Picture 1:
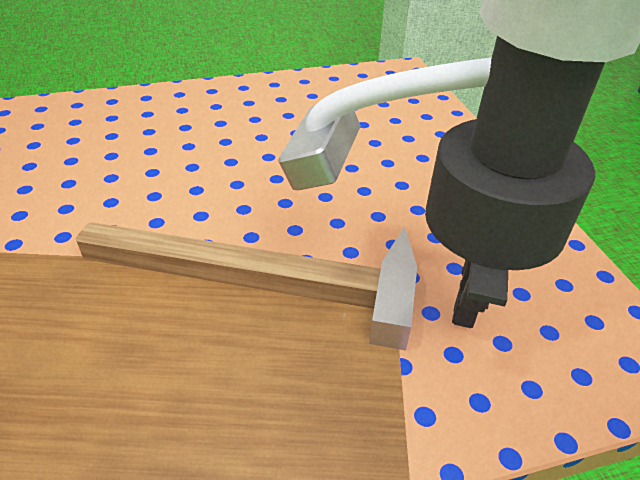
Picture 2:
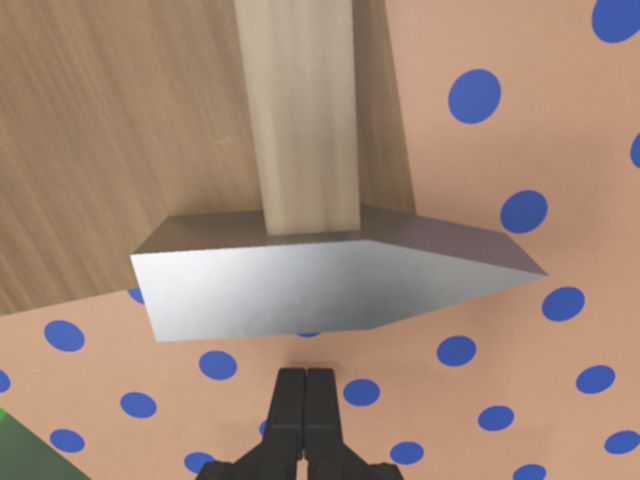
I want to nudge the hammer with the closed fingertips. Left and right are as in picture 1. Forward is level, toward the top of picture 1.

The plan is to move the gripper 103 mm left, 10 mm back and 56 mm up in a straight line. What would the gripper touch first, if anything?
The hammer
